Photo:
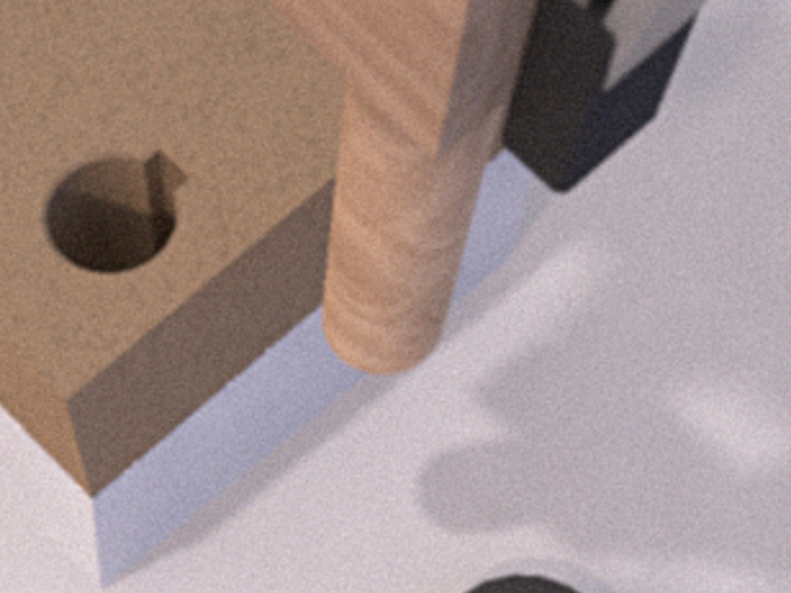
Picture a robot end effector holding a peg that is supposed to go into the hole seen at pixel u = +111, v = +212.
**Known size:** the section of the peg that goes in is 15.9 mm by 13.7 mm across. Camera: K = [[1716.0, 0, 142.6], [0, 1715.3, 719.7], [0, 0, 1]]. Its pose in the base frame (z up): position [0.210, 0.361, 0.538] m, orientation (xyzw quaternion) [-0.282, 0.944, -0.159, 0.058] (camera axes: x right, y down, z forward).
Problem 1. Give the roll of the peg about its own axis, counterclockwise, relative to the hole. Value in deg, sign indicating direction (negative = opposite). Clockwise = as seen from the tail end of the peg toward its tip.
0
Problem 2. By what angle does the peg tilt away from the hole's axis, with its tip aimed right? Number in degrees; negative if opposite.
-2
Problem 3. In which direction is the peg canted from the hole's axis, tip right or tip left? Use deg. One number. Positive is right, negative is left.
-2
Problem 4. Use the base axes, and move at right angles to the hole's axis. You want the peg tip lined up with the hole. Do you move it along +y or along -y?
+y
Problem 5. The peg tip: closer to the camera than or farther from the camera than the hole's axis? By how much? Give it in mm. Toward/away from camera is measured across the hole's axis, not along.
17.5 mm closer
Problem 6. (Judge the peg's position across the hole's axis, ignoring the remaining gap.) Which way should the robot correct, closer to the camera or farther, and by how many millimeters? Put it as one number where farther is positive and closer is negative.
+17.5 mm
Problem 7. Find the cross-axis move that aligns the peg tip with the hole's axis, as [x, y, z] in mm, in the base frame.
[35.1, 2.9, -1.0]
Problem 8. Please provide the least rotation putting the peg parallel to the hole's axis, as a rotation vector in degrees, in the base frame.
[1, 3, 0]
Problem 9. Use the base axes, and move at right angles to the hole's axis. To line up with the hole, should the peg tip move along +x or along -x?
+x
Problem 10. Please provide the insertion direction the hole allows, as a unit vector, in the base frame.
[-0.02, -0.08, -1.00]
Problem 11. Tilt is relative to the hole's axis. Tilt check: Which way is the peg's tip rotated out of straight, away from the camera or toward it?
The tip is rotated 3° away from the camera.
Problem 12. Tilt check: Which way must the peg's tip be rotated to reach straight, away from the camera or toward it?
The tip must be rotated 3° toward the camera.
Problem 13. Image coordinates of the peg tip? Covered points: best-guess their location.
(382, 320)
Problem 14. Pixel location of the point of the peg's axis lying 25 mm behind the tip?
(404, 202)
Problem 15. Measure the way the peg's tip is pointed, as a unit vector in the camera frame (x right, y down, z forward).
[0.05, 0.24, 0.97]
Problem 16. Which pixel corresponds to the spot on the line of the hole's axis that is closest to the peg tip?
(109, 203)
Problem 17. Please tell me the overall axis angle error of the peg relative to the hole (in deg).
3
